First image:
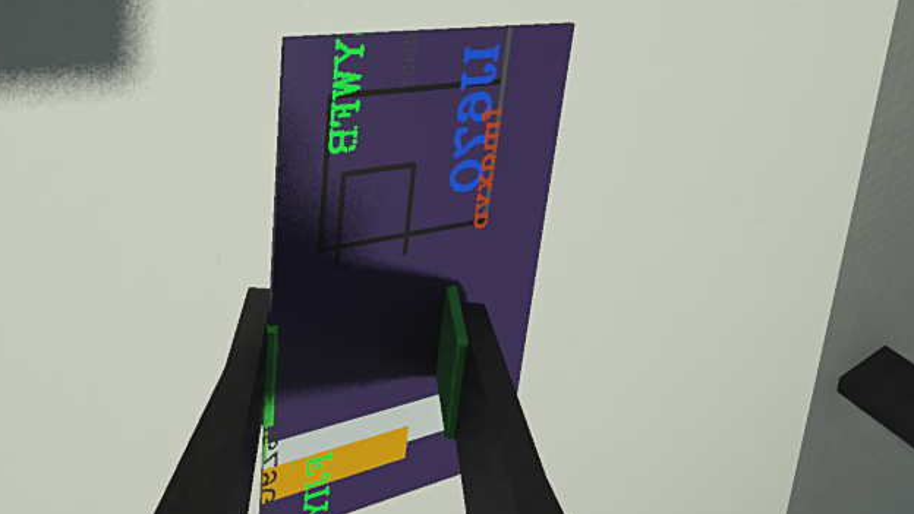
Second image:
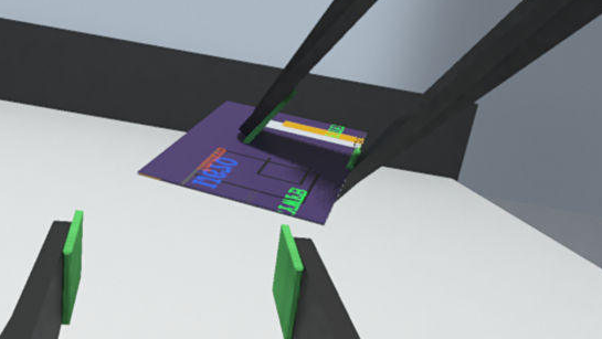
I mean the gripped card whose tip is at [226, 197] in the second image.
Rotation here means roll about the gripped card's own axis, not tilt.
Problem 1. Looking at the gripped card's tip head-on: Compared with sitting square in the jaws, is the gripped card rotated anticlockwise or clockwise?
Anticlockwise
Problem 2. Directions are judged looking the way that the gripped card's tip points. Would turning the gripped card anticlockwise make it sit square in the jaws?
Yes
